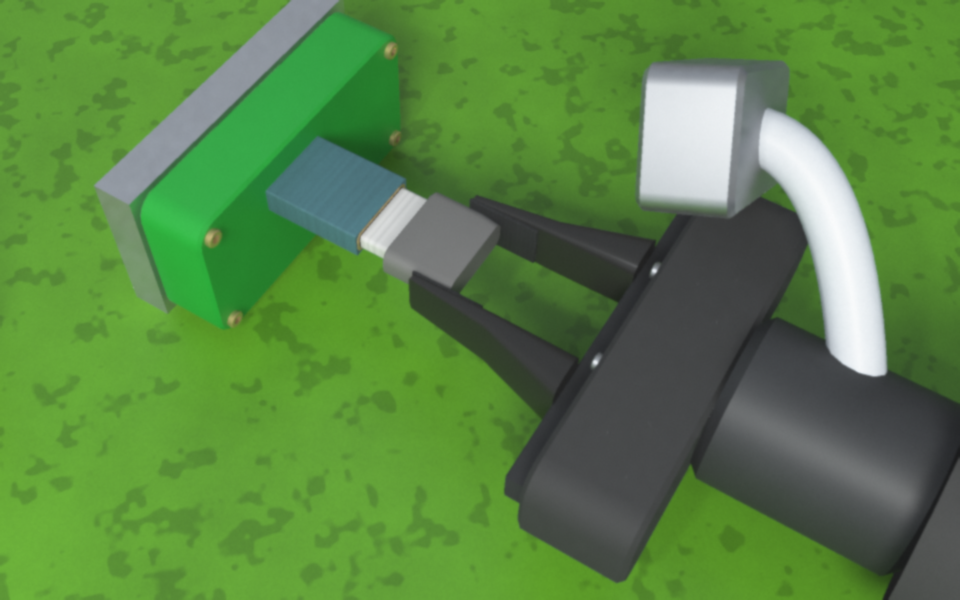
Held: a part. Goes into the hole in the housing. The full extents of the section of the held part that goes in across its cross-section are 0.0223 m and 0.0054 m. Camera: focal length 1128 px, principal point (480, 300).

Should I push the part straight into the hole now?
Yes. It's lined up and straight, so guide it straight in.

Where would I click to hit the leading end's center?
(382, 217)

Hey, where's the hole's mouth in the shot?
(381, 216)

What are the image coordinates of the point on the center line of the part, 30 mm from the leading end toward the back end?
(471, 261)

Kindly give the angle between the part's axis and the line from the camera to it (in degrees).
68°

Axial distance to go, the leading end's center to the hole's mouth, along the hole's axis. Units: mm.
0 mm

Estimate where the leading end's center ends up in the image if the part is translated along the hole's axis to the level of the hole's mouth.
(381, 216)
